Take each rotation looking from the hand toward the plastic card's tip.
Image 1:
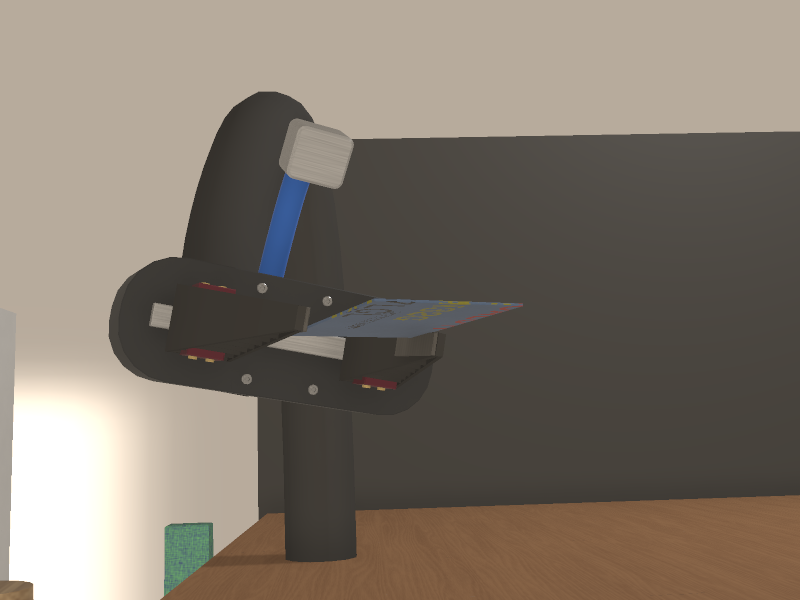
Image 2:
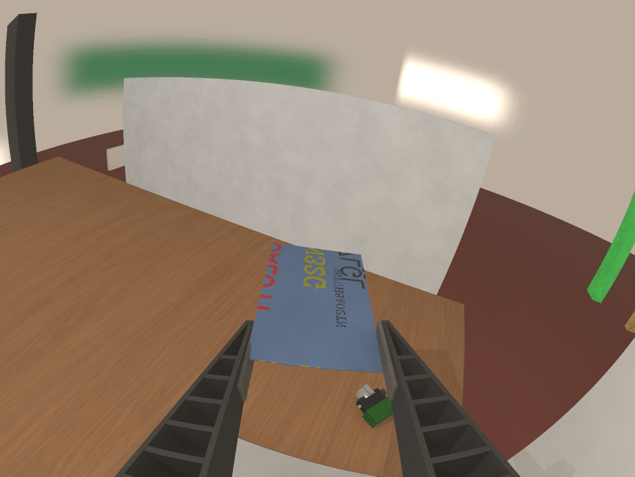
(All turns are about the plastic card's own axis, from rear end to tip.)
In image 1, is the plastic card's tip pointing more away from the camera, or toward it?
toward

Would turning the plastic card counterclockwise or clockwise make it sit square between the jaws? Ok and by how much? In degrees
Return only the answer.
counterclockwise, 9°

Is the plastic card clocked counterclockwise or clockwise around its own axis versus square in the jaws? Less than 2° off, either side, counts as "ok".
clockwise
